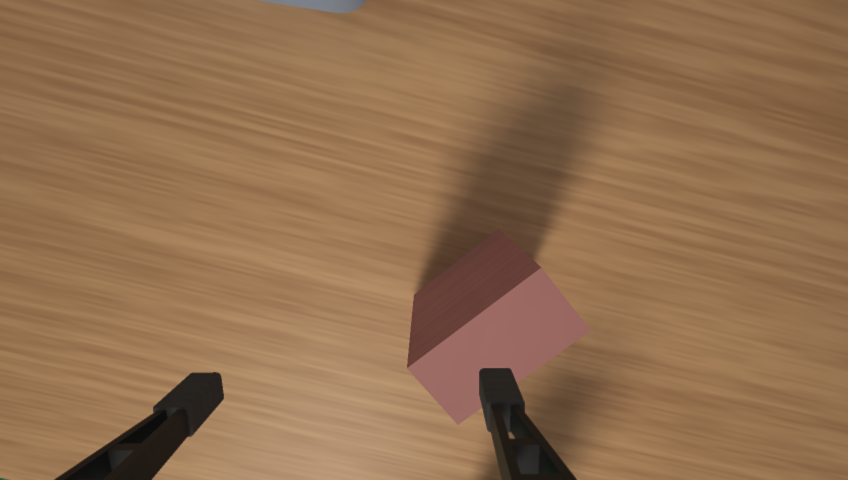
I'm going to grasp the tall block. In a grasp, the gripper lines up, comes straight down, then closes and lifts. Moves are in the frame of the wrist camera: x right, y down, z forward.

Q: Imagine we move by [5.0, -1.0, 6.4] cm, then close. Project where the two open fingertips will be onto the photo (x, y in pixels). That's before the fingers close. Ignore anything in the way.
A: [406, 311] and [569, 308]

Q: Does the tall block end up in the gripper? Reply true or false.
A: true
